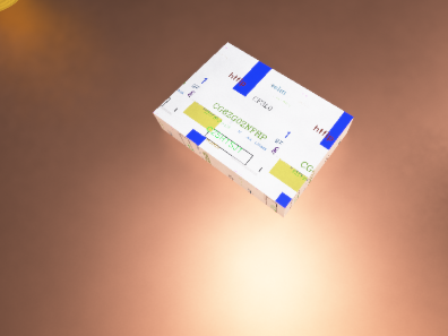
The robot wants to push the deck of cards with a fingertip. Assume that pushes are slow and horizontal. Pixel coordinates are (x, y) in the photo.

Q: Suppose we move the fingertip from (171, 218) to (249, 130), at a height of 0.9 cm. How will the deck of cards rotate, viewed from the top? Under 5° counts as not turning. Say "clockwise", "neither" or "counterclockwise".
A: neither
